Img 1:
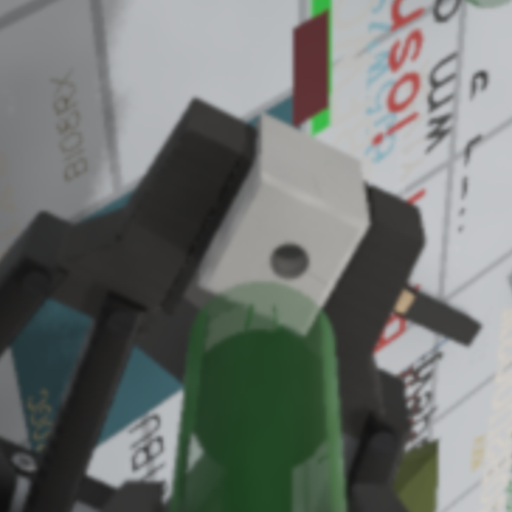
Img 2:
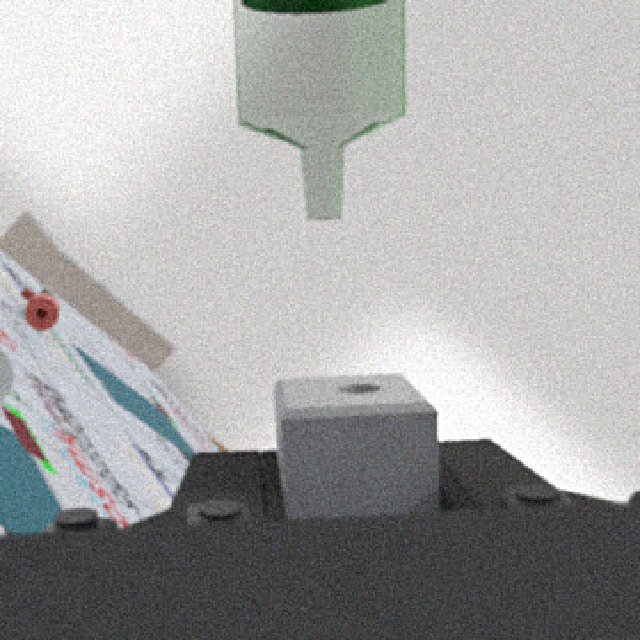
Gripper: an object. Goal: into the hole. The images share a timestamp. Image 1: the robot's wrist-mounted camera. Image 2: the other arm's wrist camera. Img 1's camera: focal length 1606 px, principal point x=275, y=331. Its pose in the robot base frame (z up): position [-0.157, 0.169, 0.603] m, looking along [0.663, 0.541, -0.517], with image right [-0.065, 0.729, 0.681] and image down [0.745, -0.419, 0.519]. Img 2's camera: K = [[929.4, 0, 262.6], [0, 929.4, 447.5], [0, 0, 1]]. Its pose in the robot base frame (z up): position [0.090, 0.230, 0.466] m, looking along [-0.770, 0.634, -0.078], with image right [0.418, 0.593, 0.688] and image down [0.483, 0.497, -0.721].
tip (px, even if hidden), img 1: x=262, y=313
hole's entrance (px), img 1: x=289, y=261
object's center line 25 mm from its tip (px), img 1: x=260, y=393
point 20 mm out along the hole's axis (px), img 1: x=290, y=315
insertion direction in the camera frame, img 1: [0.00, -0.42, 0.91]
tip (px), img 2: x=324, y=219
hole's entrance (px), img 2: x=358, y=388
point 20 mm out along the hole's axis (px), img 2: x=355, y=229
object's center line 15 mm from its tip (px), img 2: x=320, y=88
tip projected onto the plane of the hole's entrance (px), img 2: x=328, y=391
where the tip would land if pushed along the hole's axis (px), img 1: x=264, y=256
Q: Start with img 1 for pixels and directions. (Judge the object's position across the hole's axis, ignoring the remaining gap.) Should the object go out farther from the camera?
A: Yes
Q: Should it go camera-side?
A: No.
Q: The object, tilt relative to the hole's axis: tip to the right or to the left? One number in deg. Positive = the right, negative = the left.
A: 0
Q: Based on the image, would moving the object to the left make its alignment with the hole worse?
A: Yes
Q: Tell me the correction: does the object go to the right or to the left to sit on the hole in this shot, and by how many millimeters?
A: To the right, 4 millimeters
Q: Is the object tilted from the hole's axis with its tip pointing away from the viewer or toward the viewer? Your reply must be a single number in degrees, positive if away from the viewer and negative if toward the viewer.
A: 0
